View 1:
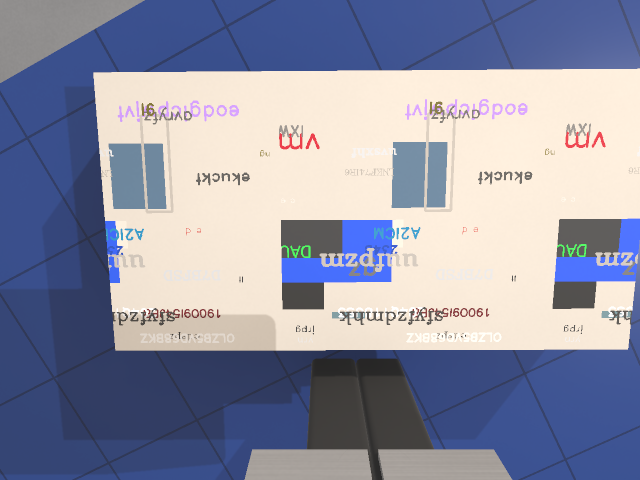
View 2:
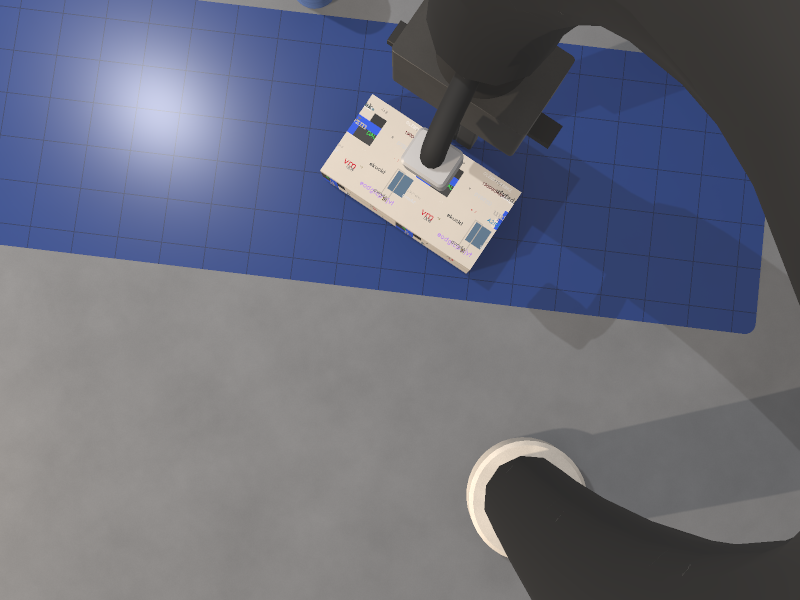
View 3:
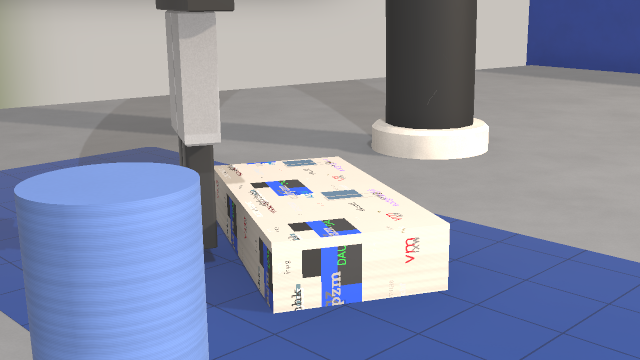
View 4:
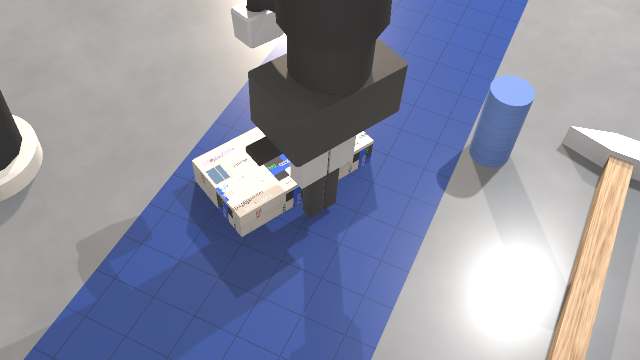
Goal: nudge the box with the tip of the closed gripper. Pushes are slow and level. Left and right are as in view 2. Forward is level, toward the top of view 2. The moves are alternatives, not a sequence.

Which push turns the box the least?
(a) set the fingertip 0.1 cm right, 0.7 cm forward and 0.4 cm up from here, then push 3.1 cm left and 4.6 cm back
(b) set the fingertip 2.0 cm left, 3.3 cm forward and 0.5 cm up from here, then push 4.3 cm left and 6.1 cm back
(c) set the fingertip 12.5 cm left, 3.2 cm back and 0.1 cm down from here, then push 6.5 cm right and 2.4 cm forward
(a)
